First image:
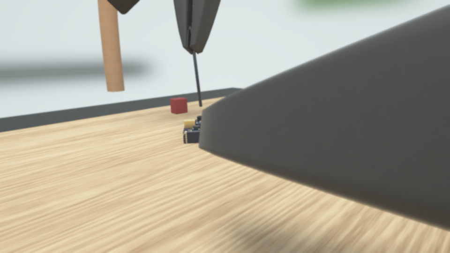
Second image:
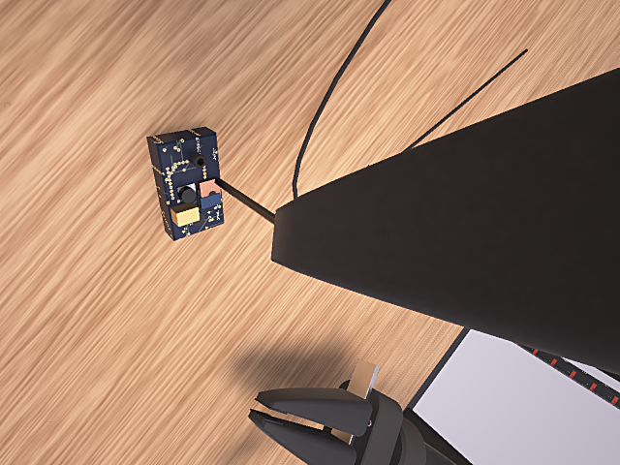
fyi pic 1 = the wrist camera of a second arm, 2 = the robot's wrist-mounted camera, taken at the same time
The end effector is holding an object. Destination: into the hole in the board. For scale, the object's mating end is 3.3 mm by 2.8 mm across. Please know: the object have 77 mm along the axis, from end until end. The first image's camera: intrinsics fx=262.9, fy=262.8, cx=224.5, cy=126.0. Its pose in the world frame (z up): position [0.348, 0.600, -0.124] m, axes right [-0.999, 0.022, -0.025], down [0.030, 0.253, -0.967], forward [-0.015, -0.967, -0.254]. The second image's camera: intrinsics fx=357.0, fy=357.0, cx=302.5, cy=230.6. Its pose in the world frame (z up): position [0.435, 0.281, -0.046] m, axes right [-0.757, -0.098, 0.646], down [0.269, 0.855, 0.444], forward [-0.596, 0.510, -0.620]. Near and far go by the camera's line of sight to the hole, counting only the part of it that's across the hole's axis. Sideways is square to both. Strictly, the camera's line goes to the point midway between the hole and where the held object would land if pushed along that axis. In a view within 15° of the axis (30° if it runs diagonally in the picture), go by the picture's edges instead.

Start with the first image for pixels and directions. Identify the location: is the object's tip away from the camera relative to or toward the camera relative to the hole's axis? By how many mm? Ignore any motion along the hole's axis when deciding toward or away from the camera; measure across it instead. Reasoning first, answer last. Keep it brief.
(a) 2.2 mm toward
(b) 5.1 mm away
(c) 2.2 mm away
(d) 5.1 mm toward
The first image: leading end at (200, 106), hole at (199, 116)
The second image: leading end at (217, 181), hole at (200, 161)
Let g be the gap along the axis, d the offset away from the first image's camera, and s the offset to the right in the first image
s ≈ 1.6 mm
In the first image it looks 9.4 mm out along the axis: 0.98 g + 0.21 d = 9.4
In the second image it looks 9.8 mm out along the axis: 0.54 g - 0.6 d + 0.59 s = 9.8
Solving: g = 10.7 mm, d = -5.1 mm
So: d
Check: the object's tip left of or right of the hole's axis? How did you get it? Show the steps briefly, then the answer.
Leading end at (200, 106), hole at (199, 116)
Gap along the axis ≈ 10.8 mm
Pushed straight in, it lands at (201, 117)
Its miss has a component of 1.6 px right
Scale that way ≈ 0.99 px/mm
Offset = 1.6 / 0.99 = 1.6 mm
So: right
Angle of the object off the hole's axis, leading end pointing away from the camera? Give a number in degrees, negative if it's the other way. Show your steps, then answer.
If it were straight, the object would be seen about 80° from end-on
It's seen about 86° from end-on
Its tail end leans 86 - 80 = 6° away from the camera, so its leading end points toward the camera
So: -6
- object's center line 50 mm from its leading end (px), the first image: (194, 55)
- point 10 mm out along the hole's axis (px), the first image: (199, 106)
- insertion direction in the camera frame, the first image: [0.02, 0.97, 0.25]
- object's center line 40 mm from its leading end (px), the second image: (267, 214)
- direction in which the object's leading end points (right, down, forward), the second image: [-0.59, -0.38, 0.71]
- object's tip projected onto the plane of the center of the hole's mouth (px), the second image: (205, 172)
